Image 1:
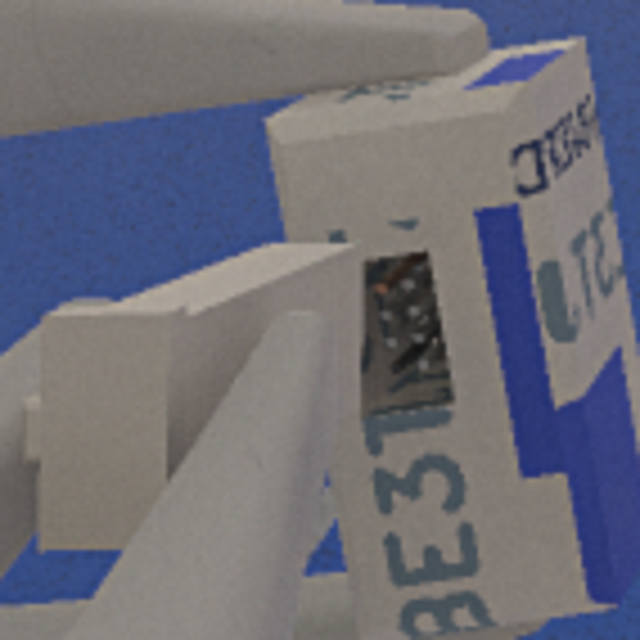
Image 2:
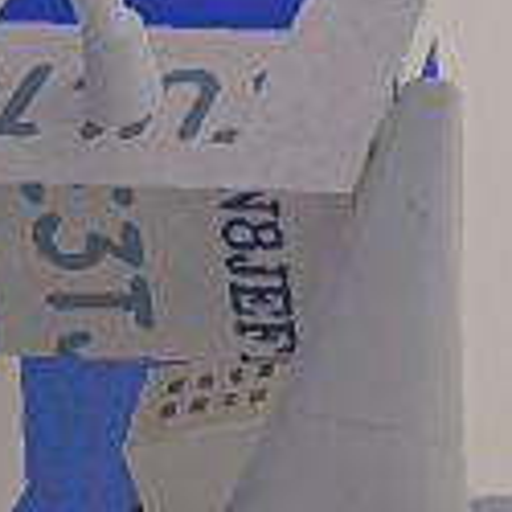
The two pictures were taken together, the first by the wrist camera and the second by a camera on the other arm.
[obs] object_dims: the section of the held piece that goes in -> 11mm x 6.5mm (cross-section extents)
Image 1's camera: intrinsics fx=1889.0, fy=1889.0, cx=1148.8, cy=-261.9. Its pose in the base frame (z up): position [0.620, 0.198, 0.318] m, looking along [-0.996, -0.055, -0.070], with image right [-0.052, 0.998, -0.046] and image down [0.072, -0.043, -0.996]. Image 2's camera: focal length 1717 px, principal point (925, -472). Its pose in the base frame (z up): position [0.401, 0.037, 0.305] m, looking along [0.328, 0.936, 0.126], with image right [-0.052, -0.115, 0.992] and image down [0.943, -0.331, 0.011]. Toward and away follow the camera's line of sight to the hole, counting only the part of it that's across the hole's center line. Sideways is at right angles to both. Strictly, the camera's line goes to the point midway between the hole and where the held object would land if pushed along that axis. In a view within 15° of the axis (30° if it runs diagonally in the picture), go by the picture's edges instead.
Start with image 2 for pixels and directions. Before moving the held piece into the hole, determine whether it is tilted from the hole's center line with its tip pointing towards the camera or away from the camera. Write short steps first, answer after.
Tip at (216, 390)
10 mm back along its center line: (252, 493)
If it were straight, that would be at (232, 492)
The difference has a component of 9.3 px towards the camera
At about 11.75 px/mm, that's 9.3 / 11.75 = 0.8 mm
Its rear end leans asin(0.8 / 10) = 5° that way, so its tip points away from the camera
=> Away
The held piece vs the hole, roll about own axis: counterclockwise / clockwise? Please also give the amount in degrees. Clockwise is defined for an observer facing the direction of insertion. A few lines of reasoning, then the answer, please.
Across its tip, its midline runs from (134, 404) to (298, 376)
Matched to the hole, that would run from (138, 396) to (295, 384)
So it's rolled about 7° clockwise
=> 7 deg clockwise
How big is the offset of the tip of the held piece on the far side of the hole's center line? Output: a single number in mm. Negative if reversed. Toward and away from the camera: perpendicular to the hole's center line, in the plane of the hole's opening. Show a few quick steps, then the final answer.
Image 2: tip at (216, 390), hole at (156, 286)
Image 1: tip at (316, 325), hole at (394, 334)
Let g be the gap along the axis, d the offset away from image 2's camera, and s the offset to the right in image 2
s ≈ 2.6 mm
In image 2 it looks 7.8 mm out along the axis: 0.72 g - 0.69 d + 0.01 s = 7.8
In image 1 it looks -4.2 mm across the axis (down is positive): 0.89 d - 0.45 s = -4.2
Solving: g = 7.5 mm, d = -3.4 mm
=> -3.4
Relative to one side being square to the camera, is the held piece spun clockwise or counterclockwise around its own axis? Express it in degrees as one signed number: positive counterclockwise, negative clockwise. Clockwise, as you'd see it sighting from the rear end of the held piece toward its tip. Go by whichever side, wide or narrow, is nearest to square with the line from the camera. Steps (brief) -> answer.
Across its tip, its midline runs from (134, 404) to (298, 376)
Square to the camera, that would run from (132, 433) to (297, 349)
So it's rolled about 26° counterclockwise
=> 26
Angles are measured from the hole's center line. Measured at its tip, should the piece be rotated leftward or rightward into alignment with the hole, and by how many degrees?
Rightward, 7°
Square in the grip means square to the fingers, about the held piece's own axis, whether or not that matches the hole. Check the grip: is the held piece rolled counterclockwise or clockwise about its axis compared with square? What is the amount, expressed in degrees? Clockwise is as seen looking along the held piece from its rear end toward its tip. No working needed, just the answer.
5 deg counterclockwise
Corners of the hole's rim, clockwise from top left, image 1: (332, 265), (428, 250), (455, 404), (360, 418)
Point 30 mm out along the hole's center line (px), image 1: (190, 535)
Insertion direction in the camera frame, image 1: [-0.02, -0.06, 1.00]
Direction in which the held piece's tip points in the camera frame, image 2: [-0.09, -0.92, -0.38]
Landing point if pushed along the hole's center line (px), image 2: (204, 309)
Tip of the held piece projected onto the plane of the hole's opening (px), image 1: (360, 286)
